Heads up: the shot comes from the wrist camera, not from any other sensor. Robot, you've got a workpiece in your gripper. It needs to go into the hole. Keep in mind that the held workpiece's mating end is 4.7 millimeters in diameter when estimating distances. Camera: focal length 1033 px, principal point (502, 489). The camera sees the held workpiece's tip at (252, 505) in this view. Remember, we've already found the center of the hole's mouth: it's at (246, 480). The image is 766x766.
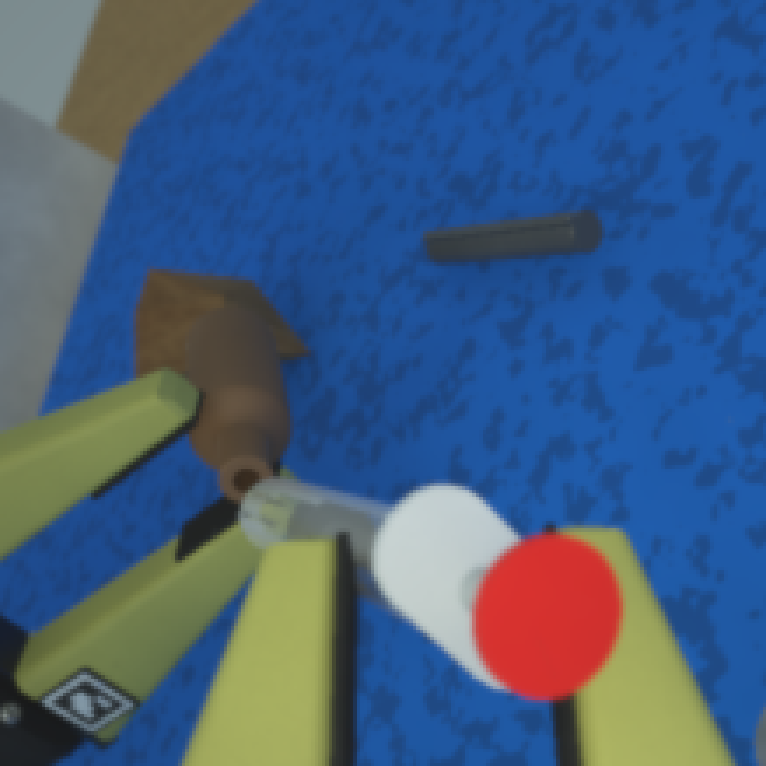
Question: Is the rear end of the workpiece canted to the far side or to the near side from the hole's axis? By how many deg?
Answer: 23° to the near side
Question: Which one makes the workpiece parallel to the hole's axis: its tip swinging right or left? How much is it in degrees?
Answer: 14° right
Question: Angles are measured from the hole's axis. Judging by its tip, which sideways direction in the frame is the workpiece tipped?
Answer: Left
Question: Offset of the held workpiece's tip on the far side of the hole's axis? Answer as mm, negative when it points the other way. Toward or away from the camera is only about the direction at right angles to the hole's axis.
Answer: -0.8
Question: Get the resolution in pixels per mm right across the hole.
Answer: 5.3
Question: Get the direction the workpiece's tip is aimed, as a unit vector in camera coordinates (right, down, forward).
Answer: [-0.47, -0.08, 0.88]
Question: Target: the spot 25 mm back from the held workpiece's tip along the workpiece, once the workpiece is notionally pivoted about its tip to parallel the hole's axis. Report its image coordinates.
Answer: (261, 580)
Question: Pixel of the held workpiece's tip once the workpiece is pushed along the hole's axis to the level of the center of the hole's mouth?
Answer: (248, 476)
